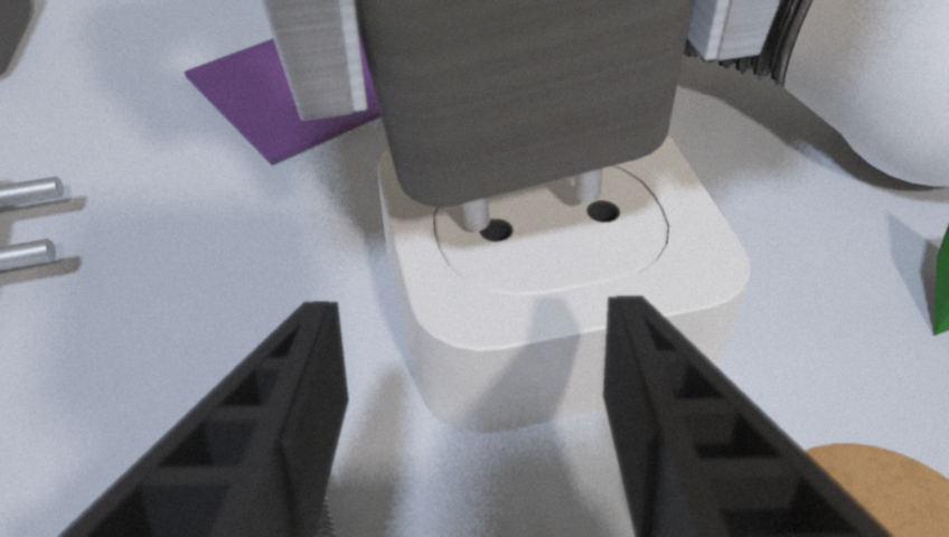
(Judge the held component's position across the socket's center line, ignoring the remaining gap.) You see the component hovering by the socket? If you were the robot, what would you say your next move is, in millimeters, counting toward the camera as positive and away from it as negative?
-1 mm

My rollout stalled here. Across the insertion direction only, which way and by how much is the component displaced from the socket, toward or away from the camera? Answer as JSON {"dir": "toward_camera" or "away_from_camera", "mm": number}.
{"dir": "toward_camera", "mm": 1}

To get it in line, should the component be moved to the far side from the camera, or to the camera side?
To the far side from the camera, 1 mm.

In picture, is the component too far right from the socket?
No

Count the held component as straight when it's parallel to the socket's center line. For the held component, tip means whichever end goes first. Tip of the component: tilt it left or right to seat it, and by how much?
Left by 3°

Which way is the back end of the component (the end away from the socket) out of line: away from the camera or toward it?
Toward it

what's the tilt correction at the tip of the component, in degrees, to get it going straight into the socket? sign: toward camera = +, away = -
+13°

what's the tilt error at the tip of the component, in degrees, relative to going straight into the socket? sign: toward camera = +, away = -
-13°
